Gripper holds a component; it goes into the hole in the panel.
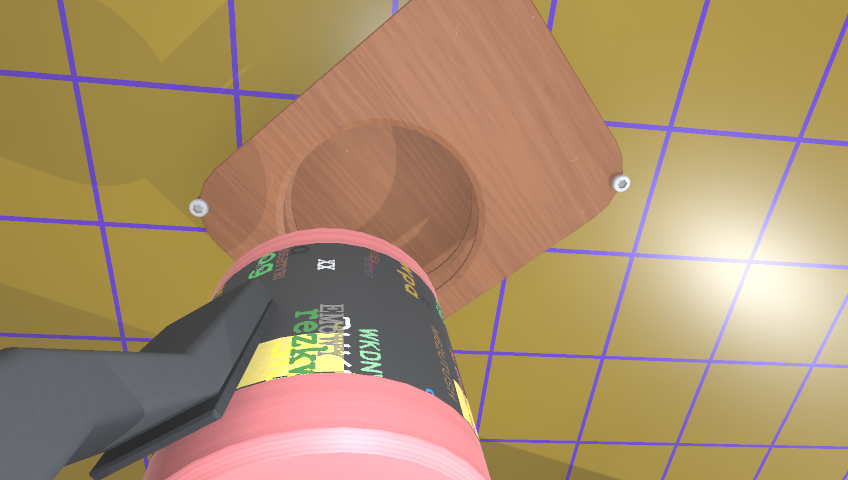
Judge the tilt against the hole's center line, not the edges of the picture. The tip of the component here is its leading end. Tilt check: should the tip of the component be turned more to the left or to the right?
right
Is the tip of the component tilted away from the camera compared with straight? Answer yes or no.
no
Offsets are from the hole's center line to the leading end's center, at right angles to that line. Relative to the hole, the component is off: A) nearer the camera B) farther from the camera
B
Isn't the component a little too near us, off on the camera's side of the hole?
No
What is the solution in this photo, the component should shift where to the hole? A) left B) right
B
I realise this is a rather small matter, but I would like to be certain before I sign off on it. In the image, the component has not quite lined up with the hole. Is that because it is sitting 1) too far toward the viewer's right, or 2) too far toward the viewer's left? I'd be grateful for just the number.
2
